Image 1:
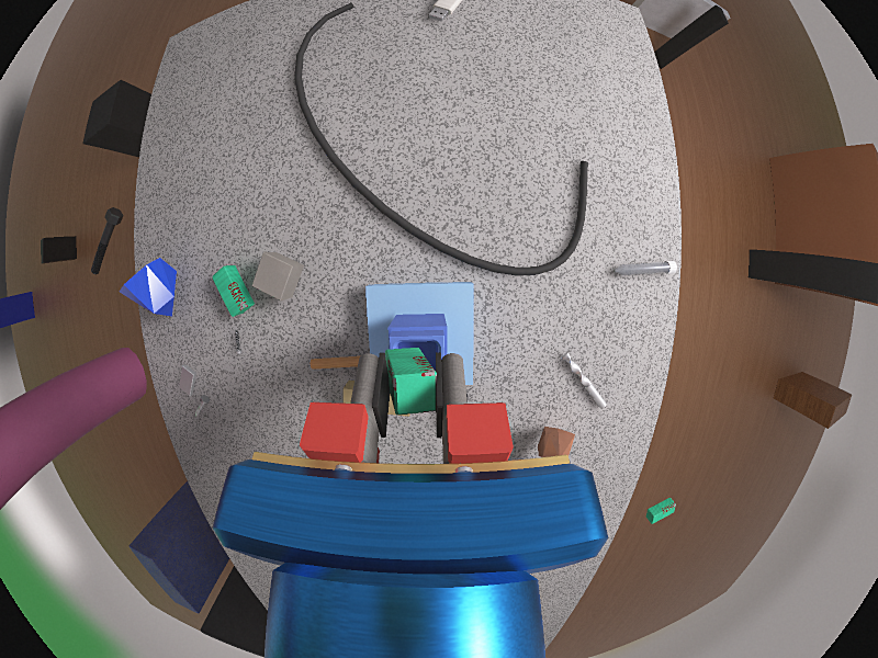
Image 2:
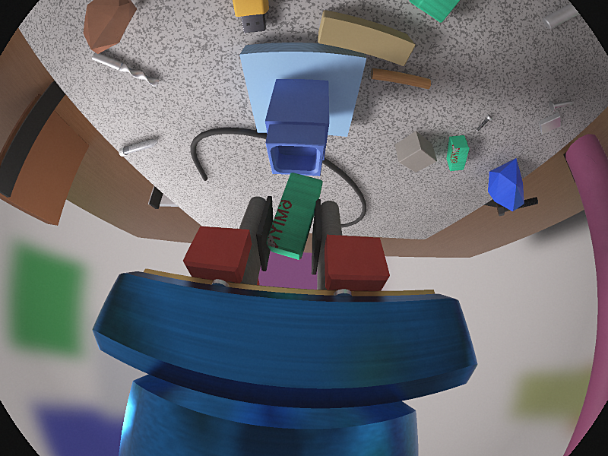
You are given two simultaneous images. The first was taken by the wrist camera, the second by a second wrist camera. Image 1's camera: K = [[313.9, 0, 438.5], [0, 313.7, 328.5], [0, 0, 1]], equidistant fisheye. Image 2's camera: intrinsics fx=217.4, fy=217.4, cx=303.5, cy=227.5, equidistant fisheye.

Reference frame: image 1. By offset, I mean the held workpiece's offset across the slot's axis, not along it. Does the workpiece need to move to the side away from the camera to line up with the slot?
Yes

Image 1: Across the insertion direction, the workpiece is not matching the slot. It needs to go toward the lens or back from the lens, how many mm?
Back from the lens, 1.7 mm.

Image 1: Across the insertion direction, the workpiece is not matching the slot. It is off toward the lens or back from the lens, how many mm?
Toward the lens, 1.7 mm.

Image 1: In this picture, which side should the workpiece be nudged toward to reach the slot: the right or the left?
It should be nudged toward the right.

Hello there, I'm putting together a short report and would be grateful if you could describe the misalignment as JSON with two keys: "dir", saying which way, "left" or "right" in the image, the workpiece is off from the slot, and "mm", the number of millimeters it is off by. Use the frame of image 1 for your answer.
{"dir": "left", "mm": 6.9}

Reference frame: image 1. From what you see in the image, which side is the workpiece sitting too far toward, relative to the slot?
The left

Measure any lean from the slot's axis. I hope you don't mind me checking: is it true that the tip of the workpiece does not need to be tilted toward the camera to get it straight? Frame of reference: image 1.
No

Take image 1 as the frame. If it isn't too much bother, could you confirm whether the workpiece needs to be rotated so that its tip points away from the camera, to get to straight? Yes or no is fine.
No

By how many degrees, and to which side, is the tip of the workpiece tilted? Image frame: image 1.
12° to the left

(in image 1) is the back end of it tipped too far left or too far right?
right

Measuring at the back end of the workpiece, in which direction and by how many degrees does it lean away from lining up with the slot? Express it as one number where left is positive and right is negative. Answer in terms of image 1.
-12°
